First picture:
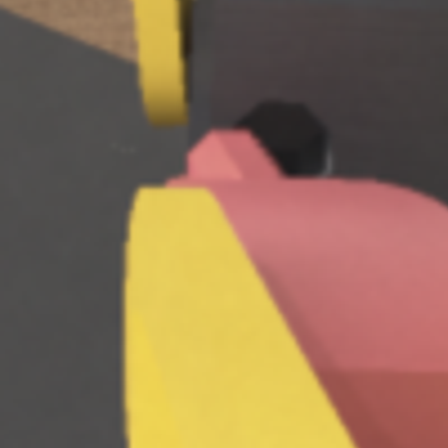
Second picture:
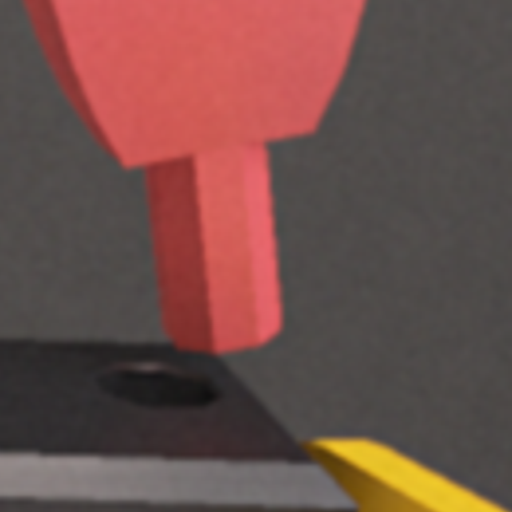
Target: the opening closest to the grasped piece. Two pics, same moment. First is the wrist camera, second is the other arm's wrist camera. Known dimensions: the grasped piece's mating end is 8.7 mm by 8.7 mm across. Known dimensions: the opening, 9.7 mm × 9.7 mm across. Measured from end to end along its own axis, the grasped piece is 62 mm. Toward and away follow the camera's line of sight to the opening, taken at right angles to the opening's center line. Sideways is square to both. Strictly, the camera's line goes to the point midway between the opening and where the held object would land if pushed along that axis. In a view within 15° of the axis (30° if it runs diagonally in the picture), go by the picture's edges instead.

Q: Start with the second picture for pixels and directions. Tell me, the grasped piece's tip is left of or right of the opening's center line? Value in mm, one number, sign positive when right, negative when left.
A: 5
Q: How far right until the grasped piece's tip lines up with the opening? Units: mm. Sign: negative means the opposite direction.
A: -5
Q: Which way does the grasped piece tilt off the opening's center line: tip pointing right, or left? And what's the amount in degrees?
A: 12 degrees right
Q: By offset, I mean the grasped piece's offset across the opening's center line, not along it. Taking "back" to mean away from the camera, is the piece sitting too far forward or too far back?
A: too far back
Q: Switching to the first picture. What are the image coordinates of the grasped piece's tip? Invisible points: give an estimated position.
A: [227, 170]
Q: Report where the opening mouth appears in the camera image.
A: [281, 149]
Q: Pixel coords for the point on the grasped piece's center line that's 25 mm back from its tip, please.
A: [276, 250]
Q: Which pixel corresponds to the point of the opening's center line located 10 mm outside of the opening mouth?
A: [280, 175]
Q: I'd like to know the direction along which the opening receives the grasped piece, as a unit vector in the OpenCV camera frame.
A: [0.22, -0.15, 0.96]
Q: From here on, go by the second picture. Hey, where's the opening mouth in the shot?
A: [155, 384]
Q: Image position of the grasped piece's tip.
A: [221, 332]
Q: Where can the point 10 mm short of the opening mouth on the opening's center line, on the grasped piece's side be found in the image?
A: [169, 276]
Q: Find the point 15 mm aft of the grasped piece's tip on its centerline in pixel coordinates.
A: [204, 168]
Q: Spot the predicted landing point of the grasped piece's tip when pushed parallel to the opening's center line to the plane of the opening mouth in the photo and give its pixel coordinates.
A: [214, 380]
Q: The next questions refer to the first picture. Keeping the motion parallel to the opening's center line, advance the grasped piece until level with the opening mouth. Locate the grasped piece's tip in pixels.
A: [229, 159]
